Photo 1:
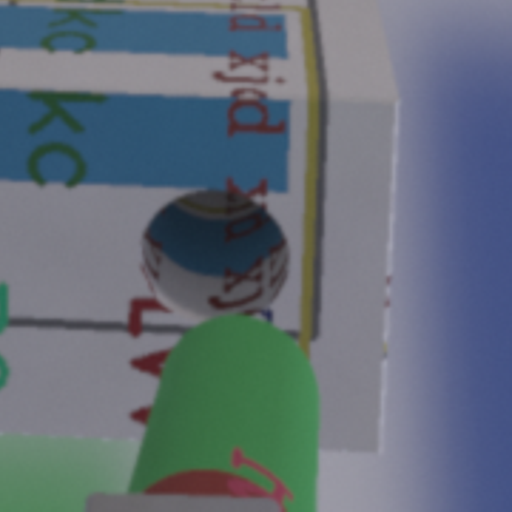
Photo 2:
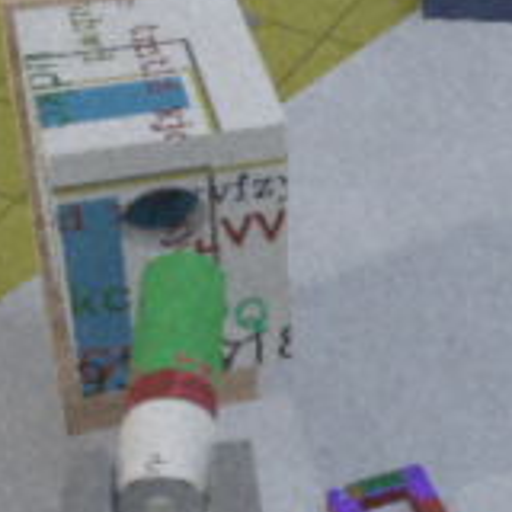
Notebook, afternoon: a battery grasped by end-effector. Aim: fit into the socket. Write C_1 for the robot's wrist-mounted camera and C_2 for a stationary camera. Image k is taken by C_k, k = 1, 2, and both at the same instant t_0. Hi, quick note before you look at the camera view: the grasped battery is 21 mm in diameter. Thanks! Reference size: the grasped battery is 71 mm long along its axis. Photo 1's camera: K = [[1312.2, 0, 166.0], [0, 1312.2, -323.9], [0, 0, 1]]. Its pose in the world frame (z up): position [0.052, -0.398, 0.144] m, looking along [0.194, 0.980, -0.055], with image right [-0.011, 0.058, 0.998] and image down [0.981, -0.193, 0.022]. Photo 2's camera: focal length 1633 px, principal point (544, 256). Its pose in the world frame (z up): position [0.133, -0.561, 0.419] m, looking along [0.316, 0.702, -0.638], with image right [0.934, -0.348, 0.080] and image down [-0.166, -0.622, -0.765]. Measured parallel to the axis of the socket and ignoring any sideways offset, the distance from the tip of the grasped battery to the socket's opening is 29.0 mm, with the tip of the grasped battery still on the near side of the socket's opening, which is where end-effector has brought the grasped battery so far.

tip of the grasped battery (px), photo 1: (239, 396)
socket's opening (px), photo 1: (214, 257)
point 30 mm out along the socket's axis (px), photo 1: (209, 401)
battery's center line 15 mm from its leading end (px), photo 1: (229, 455)
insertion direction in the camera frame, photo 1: [0.06, -0.19, 0.98]
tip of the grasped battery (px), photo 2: (183, 279)
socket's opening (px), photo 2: (164, 221)
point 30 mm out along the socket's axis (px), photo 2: (186, 293)
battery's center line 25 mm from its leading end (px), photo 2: (176, 354)
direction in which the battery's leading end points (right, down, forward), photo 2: [-0.09, -0.70, 0.71]
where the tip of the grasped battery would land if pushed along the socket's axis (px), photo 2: (162, 210)
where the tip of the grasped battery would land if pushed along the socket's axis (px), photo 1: (239, 257)
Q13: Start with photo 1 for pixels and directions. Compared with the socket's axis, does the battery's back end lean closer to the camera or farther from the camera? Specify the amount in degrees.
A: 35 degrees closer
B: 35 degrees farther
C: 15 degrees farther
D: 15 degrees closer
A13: D
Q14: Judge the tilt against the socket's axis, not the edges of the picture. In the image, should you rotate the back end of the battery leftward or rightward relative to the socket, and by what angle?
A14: Rightward, 4°
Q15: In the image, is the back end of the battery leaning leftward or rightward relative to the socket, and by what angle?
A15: Leftward, 4°
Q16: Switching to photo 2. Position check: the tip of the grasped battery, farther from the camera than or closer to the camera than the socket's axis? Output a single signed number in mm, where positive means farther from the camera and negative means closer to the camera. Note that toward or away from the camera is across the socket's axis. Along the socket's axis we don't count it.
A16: -4
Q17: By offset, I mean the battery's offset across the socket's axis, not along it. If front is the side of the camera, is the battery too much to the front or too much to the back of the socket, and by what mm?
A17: Too much to the front, 4 mm.
